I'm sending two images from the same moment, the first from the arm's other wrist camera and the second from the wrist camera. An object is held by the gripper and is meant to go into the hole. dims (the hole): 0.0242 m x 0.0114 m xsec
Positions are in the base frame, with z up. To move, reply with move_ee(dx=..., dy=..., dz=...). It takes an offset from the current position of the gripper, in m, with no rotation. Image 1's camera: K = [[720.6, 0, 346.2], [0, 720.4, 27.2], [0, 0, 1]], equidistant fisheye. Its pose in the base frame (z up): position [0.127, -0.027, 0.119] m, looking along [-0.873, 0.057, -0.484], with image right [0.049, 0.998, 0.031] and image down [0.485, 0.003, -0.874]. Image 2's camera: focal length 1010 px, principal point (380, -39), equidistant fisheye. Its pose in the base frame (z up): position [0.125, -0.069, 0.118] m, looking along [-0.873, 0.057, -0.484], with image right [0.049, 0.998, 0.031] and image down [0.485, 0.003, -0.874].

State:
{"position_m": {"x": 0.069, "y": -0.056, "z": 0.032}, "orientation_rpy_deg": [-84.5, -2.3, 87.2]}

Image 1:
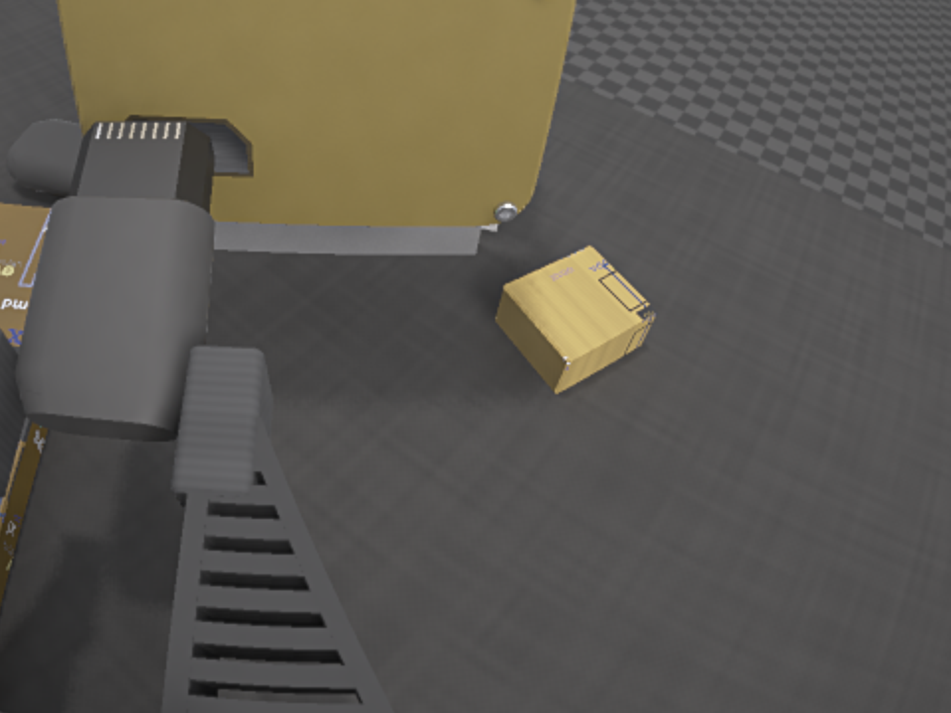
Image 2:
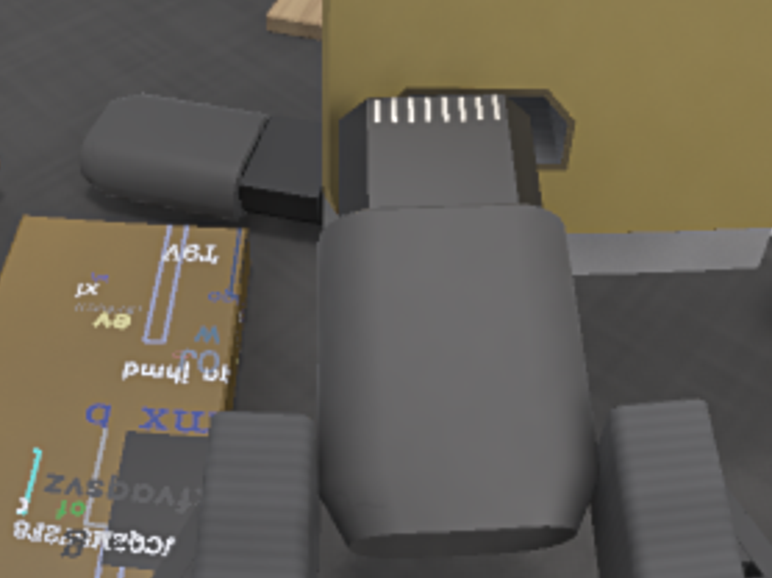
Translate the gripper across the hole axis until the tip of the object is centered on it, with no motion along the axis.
move_ee(dx=0.000, dy=0.005, dz=-0.003)
